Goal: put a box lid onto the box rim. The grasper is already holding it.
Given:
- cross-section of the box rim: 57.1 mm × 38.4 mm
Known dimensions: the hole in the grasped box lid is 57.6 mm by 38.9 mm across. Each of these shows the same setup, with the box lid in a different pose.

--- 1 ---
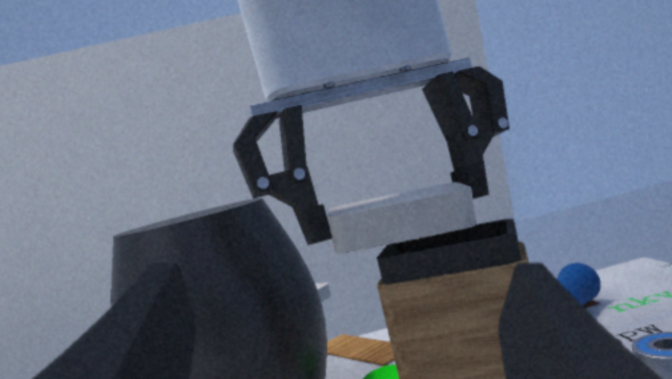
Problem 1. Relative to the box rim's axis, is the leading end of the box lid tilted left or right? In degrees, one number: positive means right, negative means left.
-2
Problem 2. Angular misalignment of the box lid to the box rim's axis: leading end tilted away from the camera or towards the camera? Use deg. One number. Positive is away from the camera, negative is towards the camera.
0
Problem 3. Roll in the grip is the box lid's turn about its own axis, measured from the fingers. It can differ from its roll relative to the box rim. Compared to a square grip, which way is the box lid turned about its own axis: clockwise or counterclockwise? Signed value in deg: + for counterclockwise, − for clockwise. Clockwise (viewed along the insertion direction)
-16
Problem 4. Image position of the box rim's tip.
(446, 237)

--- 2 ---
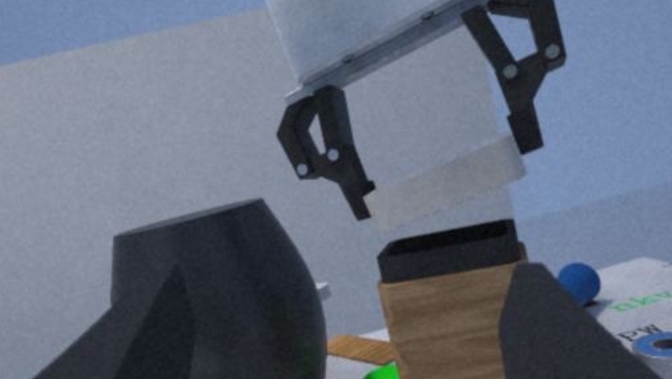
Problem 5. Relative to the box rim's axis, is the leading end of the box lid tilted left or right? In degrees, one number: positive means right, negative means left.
11
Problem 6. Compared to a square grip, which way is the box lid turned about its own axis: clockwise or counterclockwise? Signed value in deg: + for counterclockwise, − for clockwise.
1
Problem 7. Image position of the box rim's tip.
(446, 237)

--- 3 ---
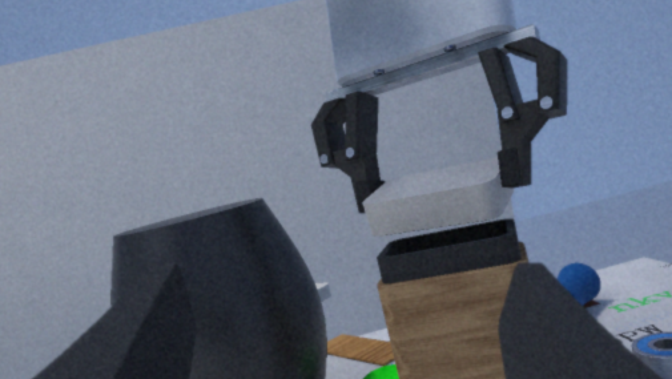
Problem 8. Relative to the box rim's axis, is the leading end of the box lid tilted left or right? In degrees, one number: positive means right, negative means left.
2
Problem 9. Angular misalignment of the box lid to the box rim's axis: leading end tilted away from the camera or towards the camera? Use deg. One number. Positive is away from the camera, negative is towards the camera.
8
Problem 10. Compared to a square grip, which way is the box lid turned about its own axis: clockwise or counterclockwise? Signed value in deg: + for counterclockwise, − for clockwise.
3
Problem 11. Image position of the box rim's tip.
(446, 237)

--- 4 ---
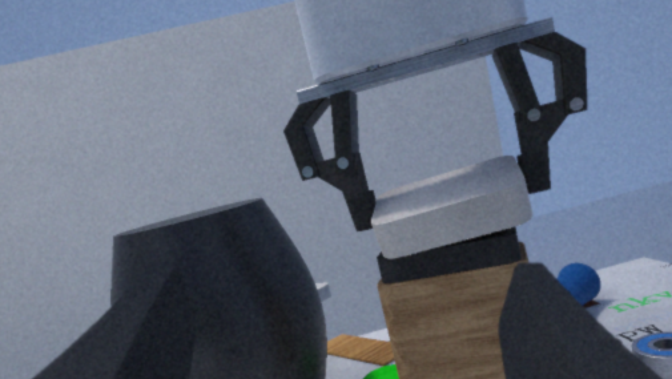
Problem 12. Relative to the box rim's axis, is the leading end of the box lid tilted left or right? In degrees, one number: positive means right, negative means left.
5
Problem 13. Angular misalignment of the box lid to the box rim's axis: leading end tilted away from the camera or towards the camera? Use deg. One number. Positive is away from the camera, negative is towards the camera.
12
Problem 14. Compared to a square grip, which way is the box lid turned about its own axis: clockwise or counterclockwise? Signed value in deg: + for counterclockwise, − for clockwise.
-1
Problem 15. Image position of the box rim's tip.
(446, 237)

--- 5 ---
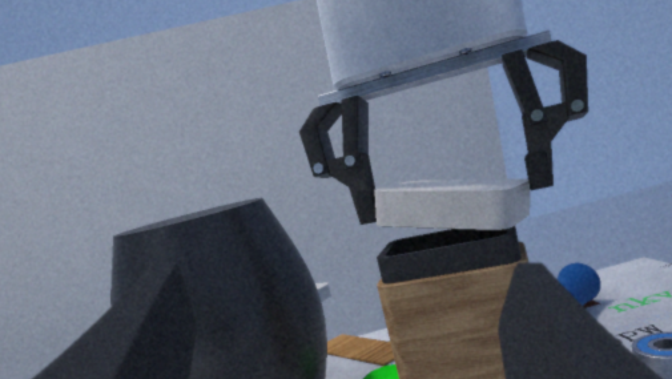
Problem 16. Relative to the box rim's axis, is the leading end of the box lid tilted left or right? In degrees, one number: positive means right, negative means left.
-10
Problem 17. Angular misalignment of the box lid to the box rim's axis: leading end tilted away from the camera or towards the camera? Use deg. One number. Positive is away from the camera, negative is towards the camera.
1
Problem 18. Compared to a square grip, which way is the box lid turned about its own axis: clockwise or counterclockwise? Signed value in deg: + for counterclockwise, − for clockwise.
-17
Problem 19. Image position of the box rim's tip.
(446, 237)

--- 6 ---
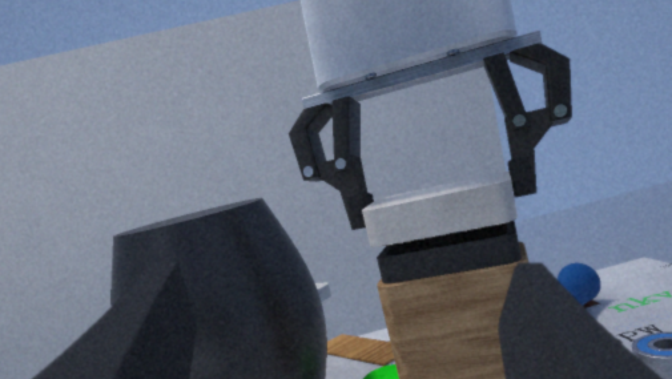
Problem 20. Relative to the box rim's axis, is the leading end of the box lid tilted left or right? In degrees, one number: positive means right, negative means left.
0
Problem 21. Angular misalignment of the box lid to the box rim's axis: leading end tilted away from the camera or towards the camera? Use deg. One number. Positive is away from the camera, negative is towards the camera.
0
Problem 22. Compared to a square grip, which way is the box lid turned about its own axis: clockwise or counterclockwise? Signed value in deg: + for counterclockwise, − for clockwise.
0
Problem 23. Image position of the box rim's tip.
(446, 237)

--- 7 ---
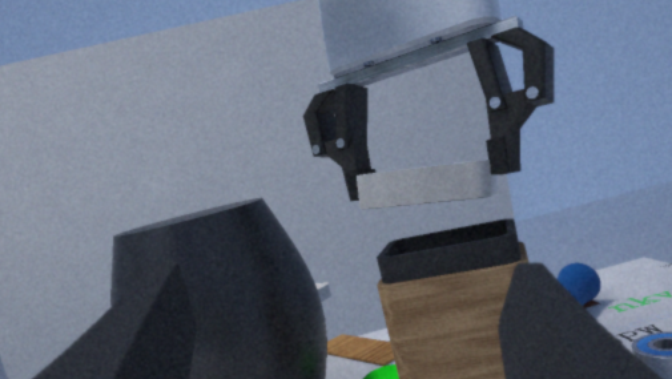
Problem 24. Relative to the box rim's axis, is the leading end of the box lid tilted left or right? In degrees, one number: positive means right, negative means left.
-6
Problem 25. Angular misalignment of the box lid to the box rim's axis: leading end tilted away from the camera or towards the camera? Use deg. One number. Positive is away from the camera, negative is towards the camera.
-3
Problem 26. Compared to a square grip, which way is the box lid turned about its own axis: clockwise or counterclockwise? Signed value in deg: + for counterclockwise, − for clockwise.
12
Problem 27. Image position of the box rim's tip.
(446, 237)

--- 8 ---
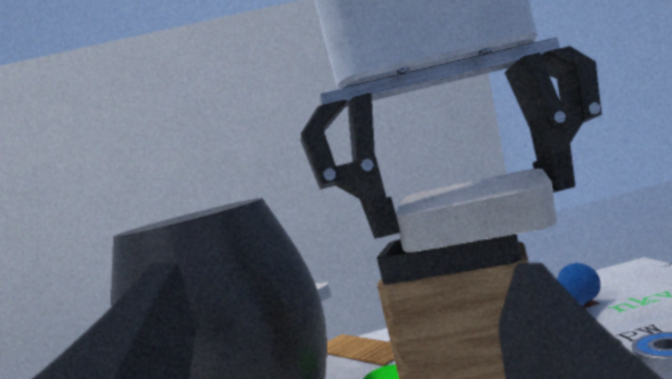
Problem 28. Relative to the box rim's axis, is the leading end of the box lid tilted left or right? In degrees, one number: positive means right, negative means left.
0
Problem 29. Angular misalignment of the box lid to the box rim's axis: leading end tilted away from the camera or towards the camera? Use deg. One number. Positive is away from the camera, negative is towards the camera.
5
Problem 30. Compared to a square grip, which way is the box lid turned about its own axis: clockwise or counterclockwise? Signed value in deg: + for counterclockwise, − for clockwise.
-22
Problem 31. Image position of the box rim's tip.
(446, 237)
